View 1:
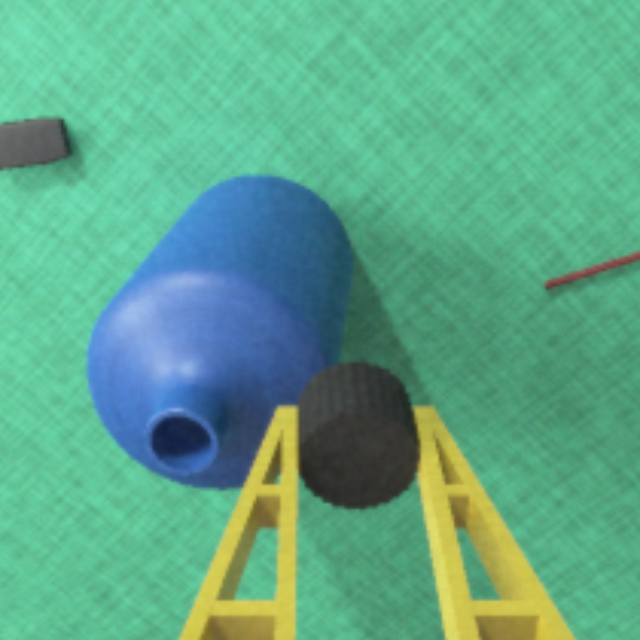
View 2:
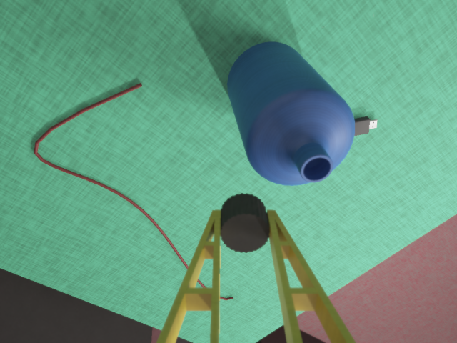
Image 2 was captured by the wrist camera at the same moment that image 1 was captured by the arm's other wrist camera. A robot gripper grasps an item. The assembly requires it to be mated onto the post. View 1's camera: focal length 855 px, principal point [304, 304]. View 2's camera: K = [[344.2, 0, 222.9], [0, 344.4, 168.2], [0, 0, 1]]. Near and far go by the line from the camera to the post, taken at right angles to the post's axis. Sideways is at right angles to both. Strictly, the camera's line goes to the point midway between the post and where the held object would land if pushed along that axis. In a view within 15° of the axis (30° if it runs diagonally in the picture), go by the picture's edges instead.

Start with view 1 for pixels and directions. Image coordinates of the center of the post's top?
[181, 443]
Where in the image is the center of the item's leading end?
[354, 408]
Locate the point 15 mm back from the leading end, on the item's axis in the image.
[358, 459]
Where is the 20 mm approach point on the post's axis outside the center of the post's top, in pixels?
[155, 499]
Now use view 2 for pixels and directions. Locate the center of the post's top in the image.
[317, 169]
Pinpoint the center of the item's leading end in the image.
[243, 212]
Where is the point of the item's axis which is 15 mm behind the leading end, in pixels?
[245, 232]
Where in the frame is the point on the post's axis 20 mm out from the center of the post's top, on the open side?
[332, 196]
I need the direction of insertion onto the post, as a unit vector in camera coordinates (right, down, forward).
[-0.11, -0.57, 0.82]
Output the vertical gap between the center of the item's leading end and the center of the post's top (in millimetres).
9.0 mm
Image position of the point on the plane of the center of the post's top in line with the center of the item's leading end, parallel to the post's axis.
[240, 199]
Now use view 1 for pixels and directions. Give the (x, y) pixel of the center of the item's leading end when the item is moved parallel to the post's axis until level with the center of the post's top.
[356, 386]
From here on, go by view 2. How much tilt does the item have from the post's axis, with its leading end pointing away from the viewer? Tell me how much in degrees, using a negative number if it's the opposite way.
+8
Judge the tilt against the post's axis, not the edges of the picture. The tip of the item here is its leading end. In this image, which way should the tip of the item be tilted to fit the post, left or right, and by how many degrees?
Left, 3 degrees
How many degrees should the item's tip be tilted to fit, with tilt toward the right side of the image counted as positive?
-3°
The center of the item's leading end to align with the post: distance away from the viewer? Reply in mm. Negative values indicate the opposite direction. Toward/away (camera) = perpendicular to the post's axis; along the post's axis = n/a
-1.0
